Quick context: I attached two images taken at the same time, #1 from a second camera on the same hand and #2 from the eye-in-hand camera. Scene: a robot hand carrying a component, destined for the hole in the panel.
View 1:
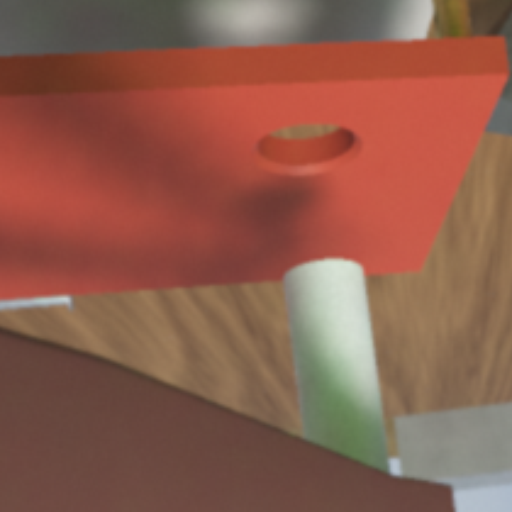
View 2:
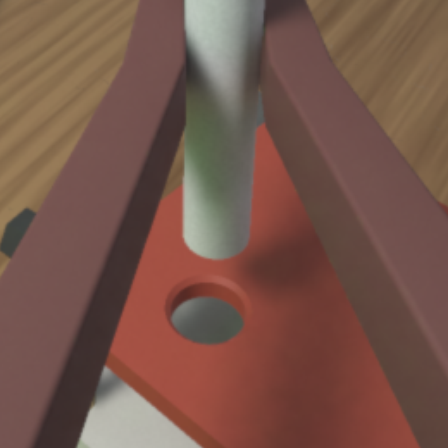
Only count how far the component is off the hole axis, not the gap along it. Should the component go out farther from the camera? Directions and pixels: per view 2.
No

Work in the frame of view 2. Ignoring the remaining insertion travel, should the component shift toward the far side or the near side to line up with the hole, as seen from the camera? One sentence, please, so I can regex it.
It should shift toward the near side.

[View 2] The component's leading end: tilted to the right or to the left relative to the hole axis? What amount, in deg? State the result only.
right, 1°
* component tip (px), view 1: (323, 275)
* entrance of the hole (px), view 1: (306, 150)
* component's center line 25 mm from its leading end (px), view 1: (344, 438)
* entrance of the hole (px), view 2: (208, 308)
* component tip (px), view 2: (216, 234)
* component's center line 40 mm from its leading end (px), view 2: (223, 54)
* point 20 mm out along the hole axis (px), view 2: (213, 234)
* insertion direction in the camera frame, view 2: [-0.02, 0.84, 0.55]
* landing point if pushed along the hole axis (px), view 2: (211, 302)
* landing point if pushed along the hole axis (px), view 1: (309, 155)
